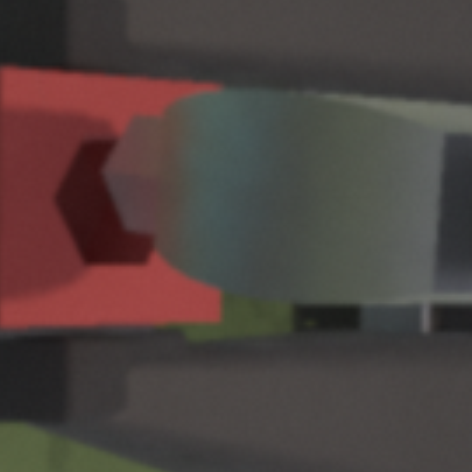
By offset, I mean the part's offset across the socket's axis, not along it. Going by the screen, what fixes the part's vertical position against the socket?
Bring it lower
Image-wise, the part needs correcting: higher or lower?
Lower
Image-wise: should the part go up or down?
Down
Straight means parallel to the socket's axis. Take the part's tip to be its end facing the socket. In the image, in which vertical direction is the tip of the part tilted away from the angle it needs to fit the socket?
Up
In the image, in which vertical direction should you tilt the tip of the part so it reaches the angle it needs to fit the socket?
Down
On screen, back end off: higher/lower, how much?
Lower, 5.7°
